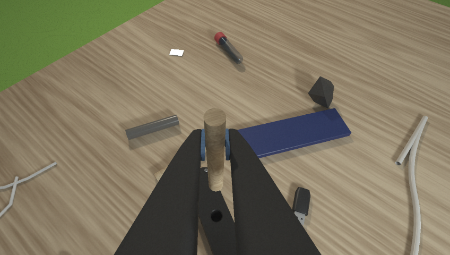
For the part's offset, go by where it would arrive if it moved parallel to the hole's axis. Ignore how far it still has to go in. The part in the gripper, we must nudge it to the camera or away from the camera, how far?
To the camera, 2 mm.
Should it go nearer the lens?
Yes
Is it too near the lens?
No
